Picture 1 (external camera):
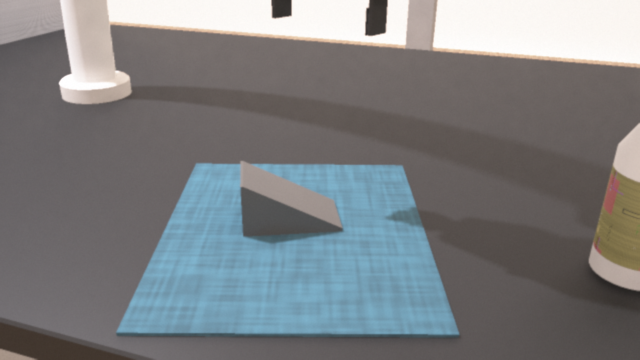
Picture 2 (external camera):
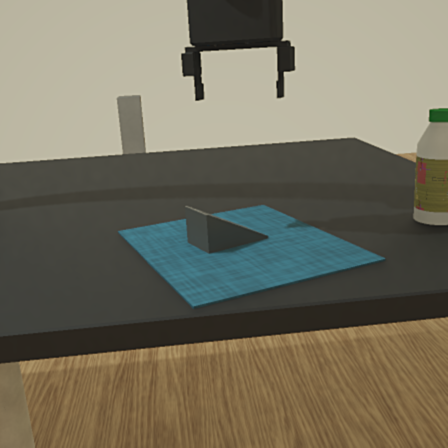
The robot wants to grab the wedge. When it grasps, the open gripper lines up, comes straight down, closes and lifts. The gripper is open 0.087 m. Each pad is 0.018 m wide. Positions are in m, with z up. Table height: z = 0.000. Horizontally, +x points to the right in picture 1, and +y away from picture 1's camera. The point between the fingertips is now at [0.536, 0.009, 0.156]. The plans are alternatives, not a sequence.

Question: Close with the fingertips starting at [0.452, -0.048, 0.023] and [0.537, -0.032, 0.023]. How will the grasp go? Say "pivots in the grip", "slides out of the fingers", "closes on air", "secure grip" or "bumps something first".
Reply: closes on air

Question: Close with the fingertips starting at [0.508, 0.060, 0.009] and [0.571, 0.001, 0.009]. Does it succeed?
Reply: No.

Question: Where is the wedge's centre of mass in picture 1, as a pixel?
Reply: [276, 203]
